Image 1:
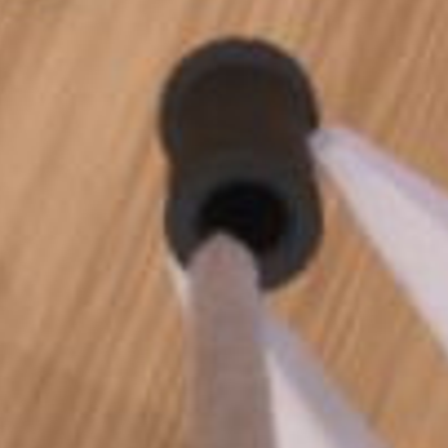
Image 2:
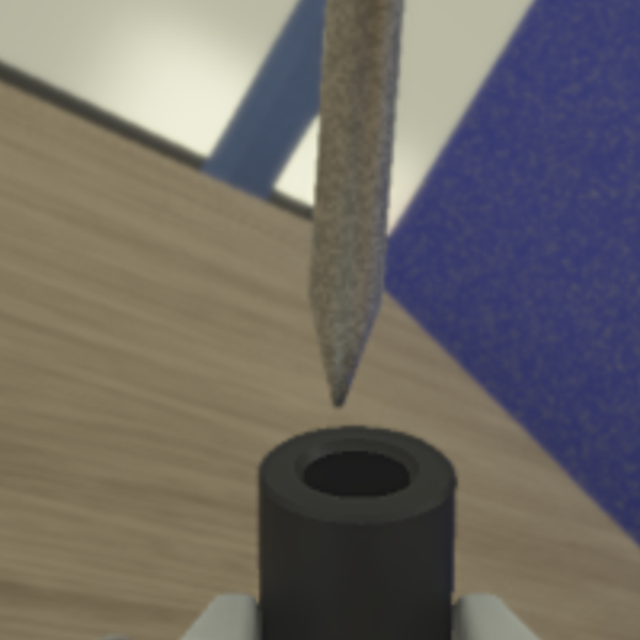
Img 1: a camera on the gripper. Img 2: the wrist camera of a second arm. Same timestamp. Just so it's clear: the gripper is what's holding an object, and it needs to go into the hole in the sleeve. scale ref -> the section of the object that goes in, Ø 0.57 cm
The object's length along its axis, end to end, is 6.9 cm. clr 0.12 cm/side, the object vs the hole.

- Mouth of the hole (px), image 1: (244, 225)
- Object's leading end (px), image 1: (220, 236)
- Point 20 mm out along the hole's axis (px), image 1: (250, 333)
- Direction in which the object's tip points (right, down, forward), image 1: [-0.05, -0.18, 0.98]
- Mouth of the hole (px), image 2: (356, 466)
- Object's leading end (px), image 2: (337, 406)
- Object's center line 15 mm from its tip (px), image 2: (350, 213)
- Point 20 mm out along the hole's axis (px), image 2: (358, 208)
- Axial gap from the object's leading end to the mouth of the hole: 4.0 mm
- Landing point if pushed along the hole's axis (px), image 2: (337, 454)
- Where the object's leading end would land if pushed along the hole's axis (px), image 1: (219, 217)
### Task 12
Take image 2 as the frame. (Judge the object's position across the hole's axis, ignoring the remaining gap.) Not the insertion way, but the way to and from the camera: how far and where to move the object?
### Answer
1.9 mm closer to the camera
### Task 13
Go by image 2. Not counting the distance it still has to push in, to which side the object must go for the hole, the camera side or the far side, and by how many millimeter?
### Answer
To the camera side, 1.9 mm.
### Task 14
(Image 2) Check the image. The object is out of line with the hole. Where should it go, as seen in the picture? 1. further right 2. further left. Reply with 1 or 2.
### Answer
1
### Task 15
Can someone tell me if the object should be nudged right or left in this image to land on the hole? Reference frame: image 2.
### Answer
It should be nudged right.
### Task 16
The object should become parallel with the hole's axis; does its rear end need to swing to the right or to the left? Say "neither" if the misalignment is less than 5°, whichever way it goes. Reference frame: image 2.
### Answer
neither
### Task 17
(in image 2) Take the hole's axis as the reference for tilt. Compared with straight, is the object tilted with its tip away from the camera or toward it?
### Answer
It's tilted with its tip toward the camera.
